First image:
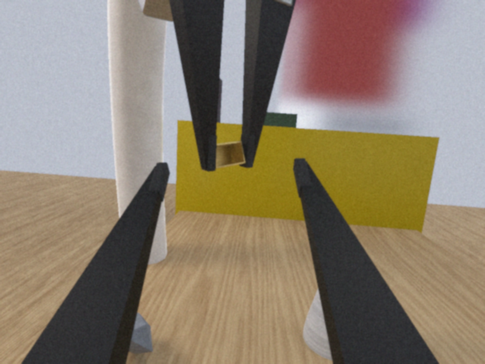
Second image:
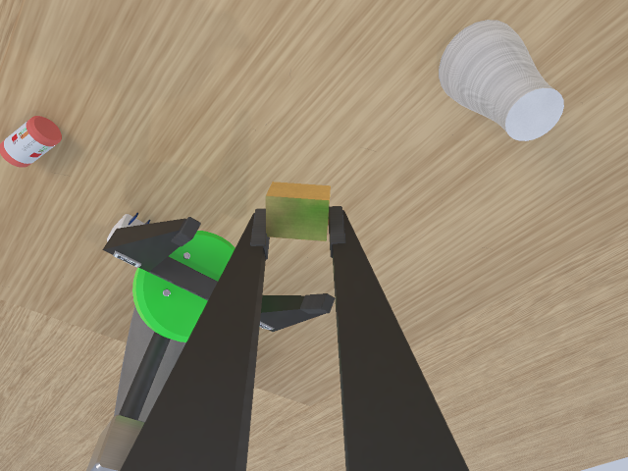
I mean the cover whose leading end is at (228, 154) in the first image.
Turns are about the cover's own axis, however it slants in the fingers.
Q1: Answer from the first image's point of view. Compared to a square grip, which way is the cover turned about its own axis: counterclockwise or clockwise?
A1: Counterclockwise

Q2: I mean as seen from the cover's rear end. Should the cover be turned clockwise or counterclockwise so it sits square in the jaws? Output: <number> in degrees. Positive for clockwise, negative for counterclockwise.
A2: -5

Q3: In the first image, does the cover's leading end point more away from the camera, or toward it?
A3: Toward
